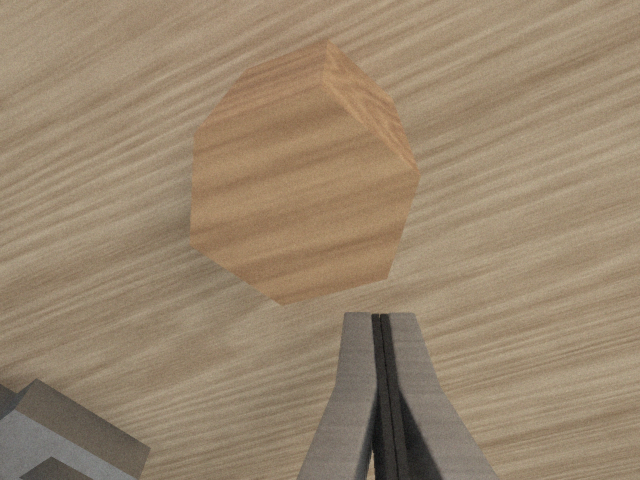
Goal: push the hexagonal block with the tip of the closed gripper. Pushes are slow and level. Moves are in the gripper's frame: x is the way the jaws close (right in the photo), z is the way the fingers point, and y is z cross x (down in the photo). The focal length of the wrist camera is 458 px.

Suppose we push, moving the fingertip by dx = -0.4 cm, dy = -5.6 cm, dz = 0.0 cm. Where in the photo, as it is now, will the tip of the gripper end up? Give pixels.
(371, 119)

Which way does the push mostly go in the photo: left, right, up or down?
up

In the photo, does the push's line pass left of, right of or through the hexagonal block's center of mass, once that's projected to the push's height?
Right of it

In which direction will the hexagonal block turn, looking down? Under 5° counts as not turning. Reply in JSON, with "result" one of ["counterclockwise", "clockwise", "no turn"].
{"result": "counterclockwise"}

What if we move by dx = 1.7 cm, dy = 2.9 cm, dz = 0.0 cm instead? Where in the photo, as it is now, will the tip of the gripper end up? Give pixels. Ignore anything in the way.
(432, 421)

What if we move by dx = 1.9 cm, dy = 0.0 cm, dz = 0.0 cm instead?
(455, 347)

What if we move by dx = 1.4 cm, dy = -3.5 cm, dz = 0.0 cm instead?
(457, 222)
